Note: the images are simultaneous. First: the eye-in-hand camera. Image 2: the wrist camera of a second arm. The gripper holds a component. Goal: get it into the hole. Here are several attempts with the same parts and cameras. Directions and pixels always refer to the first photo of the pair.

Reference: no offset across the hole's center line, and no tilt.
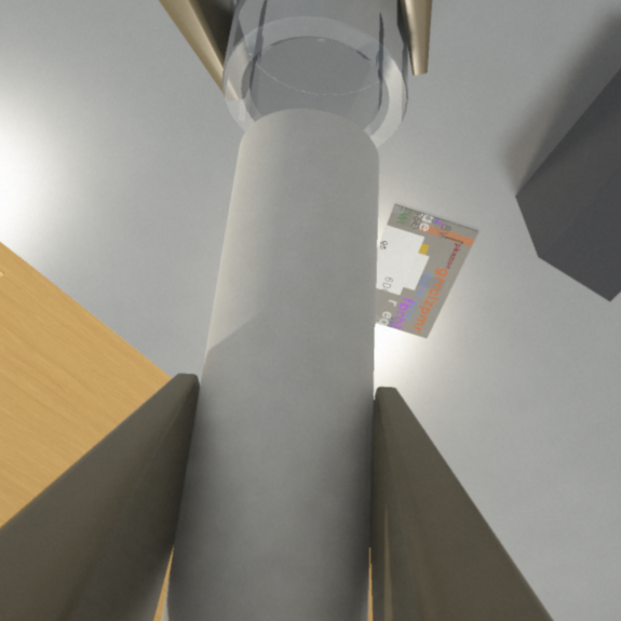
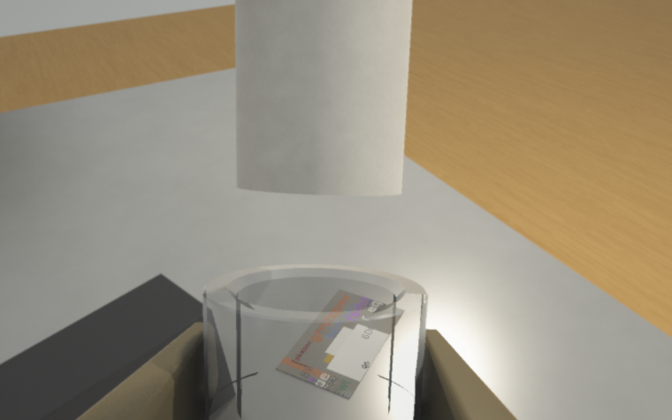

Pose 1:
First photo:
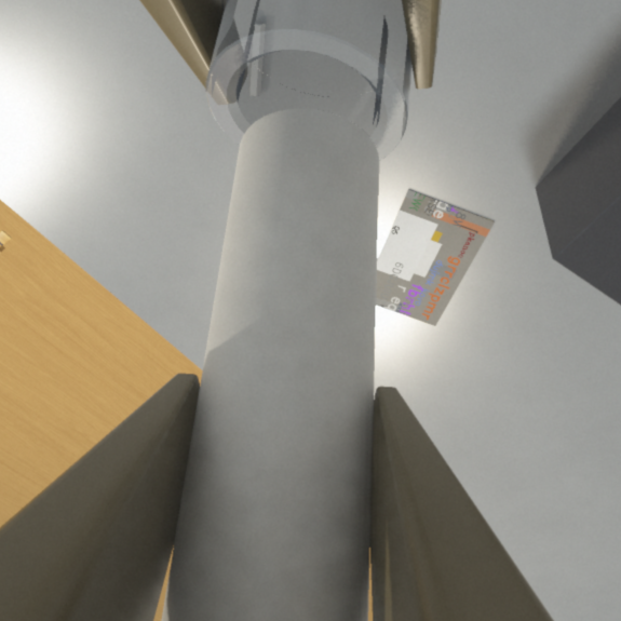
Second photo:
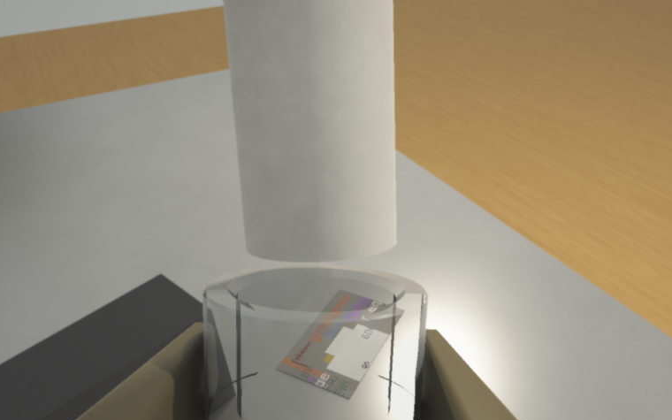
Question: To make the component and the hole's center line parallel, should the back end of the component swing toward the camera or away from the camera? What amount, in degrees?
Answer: away, 4.5°
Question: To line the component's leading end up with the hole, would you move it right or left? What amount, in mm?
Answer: left, 2 mm

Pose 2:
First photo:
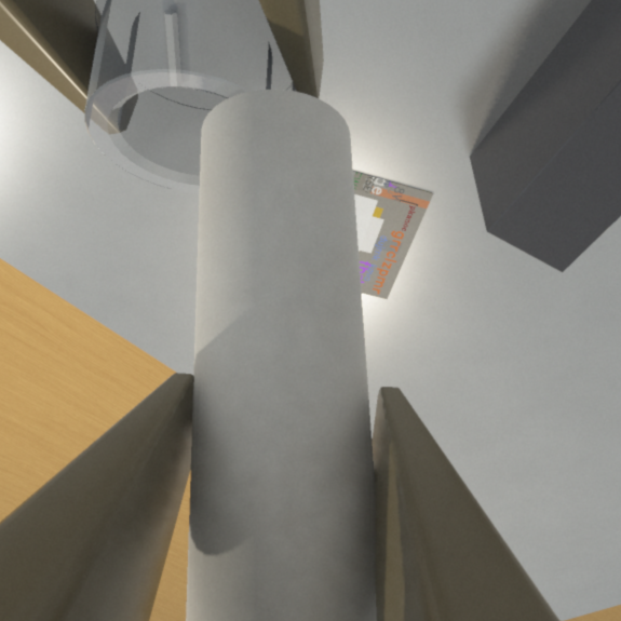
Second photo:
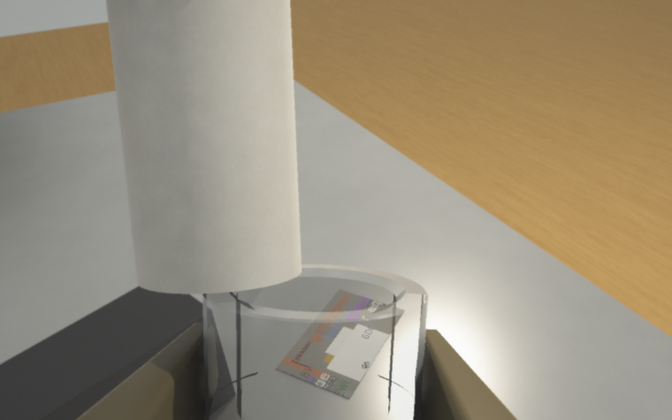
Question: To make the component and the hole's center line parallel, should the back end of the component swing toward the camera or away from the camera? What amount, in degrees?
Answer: away, 1.3°
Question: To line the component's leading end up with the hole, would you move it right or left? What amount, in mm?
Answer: left, 17 mm
